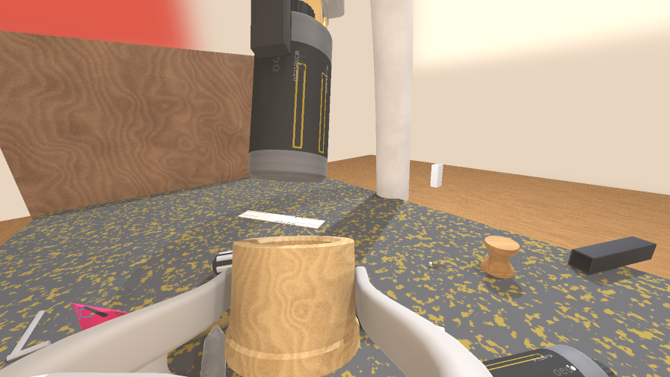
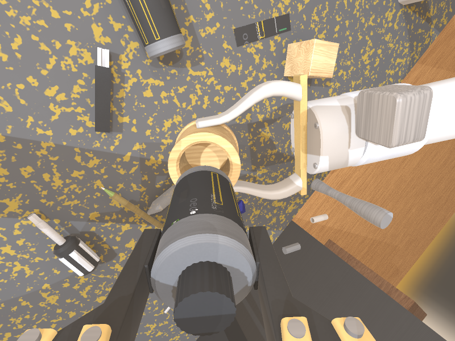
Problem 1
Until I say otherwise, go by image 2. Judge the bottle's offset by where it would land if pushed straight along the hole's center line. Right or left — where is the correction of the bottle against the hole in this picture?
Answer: Left
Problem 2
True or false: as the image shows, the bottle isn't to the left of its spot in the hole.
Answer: True
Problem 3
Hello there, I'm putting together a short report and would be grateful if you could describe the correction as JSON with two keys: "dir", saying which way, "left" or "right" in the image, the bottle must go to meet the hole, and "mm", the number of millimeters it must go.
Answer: {"dir": "left", "mm": 1.7}
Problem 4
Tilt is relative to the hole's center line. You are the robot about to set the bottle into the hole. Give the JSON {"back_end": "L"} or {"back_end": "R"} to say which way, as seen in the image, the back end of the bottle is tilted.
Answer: {"back_end": "R"}
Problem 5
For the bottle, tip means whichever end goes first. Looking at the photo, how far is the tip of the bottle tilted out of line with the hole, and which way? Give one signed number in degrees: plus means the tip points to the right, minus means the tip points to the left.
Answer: -3.1°
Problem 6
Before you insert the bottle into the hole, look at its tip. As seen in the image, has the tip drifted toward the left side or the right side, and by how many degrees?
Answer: The left side, 3.1 degrees
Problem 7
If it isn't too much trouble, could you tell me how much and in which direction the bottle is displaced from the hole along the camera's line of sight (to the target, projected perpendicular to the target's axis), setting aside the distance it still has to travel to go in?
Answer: 3.7 mm away from the camera
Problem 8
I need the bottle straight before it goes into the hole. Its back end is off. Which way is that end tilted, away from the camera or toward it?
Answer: Toward the camera.
